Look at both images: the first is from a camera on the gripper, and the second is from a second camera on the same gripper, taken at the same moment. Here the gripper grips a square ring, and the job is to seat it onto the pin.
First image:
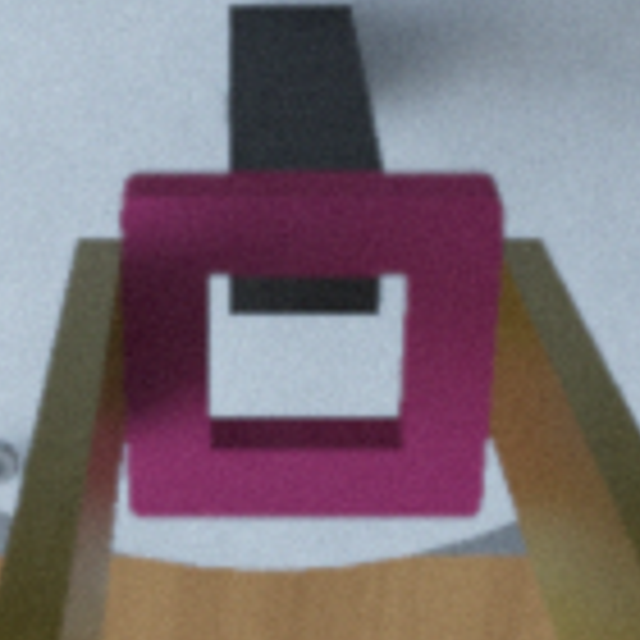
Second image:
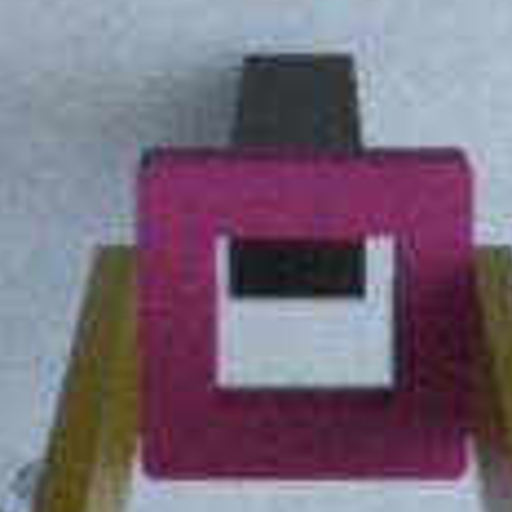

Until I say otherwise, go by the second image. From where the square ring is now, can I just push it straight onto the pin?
Not yet. Move the square ring 0.8 mm left. Then guide it straight on.
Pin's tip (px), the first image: (306, 247)
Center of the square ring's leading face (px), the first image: (306, 334)
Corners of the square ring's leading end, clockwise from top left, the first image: (122, 169), (497, 169), (473, 484), (130, 484)
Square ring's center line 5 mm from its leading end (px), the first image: (308, 362)
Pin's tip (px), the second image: (296, 234)
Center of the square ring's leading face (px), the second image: (304, 302)
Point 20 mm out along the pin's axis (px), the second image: (295, 303)
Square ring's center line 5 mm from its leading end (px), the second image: (304, 322)
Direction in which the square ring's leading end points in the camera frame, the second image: [0.00, -0.20, 0.98]
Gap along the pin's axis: 18.5 mm
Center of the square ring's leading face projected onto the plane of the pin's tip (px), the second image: (304, 238)
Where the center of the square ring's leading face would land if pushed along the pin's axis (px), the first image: (297, 243)
